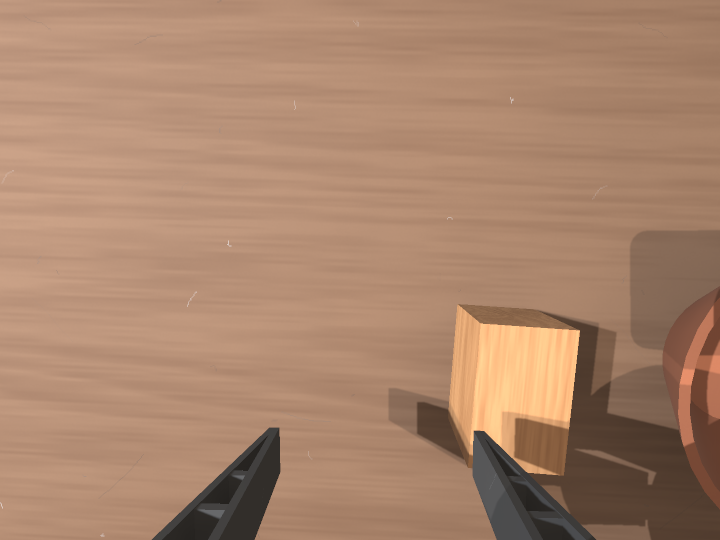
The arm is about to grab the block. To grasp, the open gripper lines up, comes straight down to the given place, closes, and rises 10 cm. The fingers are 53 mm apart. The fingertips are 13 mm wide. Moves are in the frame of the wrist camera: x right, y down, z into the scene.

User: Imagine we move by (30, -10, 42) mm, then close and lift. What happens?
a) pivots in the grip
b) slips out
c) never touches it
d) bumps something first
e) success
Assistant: d

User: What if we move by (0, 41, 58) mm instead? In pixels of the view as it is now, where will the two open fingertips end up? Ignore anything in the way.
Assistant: (306, 486) and (434, 489)

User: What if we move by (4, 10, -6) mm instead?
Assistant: (291, 497) and (495, 502)

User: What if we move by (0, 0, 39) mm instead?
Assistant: (300, 403) and (443, 405)

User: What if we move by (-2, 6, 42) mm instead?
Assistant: (295, 416) and (436, 418)
